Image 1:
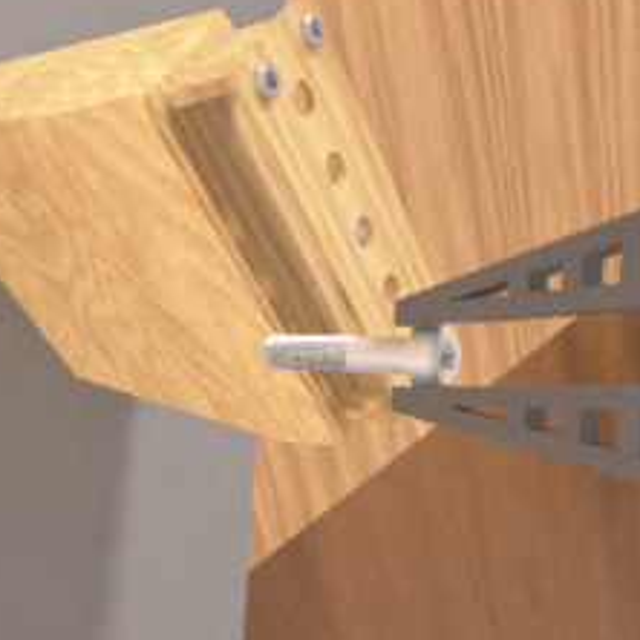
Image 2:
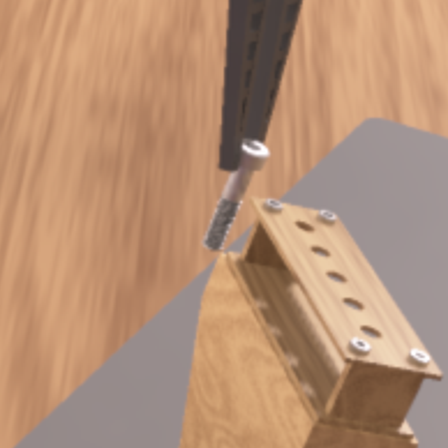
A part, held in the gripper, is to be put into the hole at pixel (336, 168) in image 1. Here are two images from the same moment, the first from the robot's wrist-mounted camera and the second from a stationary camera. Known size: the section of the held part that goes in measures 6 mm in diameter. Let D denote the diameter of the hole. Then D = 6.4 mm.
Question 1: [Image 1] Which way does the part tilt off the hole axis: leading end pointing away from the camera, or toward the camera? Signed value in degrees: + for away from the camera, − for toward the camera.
-0.8

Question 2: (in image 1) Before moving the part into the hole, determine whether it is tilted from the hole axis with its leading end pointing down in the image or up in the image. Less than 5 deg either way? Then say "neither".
neither

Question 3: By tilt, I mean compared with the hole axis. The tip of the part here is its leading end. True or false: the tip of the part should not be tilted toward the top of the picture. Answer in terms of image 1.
True

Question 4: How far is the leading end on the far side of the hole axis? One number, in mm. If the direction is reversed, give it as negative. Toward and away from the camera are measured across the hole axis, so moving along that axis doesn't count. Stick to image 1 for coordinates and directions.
-25.1

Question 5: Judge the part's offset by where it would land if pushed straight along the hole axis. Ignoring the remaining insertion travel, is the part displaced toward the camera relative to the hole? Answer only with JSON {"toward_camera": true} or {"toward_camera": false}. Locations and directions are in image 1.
{"toward_camera": true}
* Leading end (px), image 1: [273, 352]
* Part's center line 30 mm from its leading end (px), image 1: [433, 357]
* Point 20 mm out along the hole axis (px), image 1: [431, 151]
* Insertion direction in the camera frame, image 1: [-0.78, -0.01, 0.62]
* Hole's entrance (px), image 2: [320, 251]
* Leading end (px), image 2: [211, 246]
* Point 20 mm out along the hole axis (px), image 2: [346, 191]
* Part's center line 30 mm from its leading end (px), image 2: [250, 154]
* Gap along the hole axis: 0.3 mm
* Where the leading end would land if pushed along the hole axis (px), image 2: [211, 246]
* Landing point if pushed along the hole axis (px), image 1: [272, 352]
